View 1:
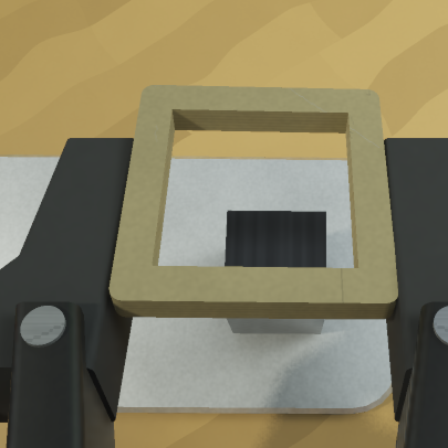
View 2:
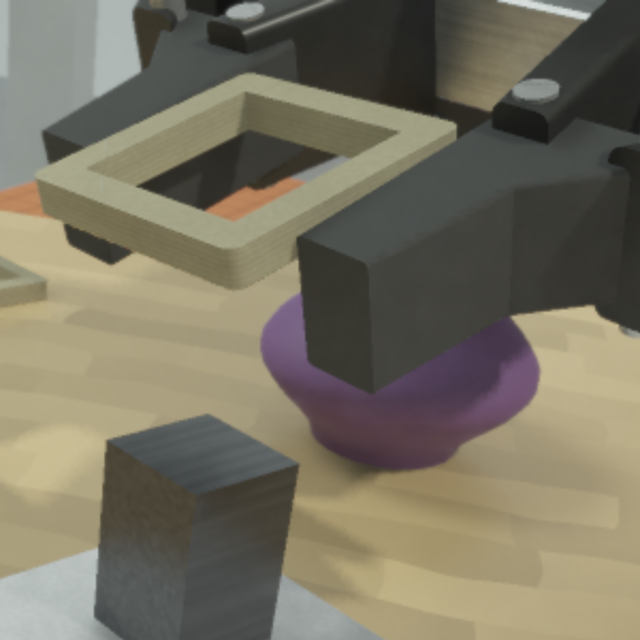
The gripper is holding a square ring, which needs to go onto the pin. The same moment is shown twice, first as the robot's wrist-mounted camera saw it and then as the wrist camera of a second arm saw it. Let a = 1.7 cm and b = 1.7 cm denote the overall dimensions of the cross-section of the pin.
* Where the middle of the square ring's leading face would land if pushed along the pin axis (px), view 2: (211, 457)
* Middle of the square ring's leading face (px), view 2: (244, 190)

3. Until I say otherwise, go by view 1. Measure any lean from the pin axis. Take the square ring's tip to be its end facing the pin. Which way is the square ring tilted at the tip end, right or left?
Left

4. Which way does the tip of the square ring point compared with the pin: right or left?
Left
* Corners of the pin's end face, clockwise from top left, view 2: (105, 439), (208, 413), (299, 463), (195, 495)
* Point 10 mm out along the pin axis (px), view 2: (211, 374)
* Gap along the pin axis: 3.16 cm
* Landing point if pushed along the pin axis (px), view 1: (265, 259)

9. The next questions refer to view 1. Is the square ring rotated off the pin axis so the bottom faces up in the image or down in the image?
Down

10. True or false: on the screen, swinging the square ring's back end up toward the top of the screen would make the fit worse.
True
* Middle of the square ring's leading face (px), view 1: (258, 202)
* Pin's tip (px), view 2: (202, 451)
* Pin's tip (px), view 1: (275, 259)
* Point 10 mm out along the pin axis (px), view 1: (274, 244)
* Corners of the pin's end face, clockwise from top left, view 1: (227, 210), (326, 211), (326, 311), (222, 310)

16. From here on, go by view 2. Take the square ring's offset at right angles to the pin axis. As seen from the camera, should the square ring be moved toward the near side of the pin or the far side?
far

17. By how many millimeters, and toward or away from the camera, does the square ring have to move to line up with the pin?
1.3 mm away from the camera.
